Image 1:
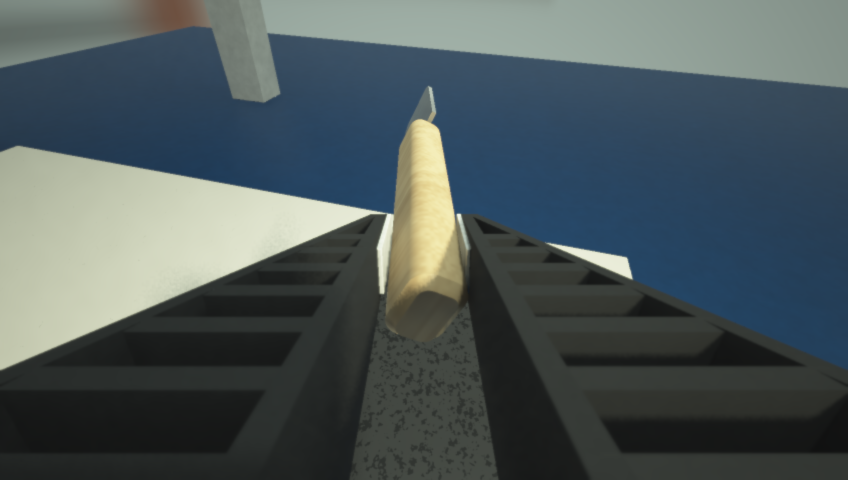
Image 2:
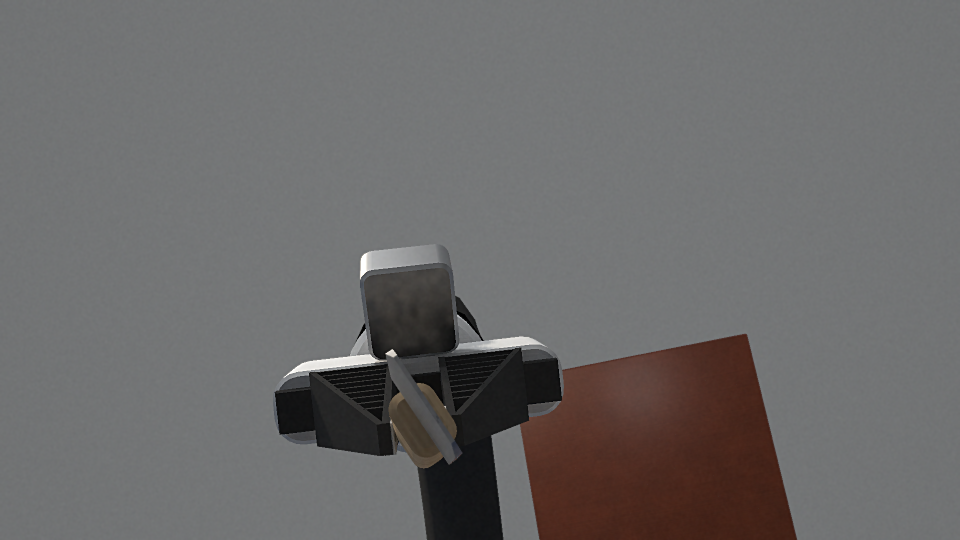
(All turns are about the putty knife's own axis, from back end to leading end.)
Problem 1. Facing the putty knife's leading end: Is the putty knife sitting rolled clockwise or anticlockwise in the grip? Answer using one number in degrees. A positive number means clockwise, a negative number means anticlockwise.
-28

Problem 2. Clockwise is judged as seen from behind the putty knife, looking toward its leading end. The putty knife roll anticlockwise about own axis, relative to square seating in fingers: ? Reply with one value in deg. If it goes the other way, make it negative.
-28

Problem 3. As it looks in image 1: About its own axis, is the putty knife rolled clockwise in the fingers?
yes

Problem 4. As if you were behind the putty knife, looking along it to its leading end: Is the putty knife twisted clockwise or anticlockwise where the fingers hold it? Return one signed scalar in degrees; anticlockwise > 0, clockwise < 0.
-28
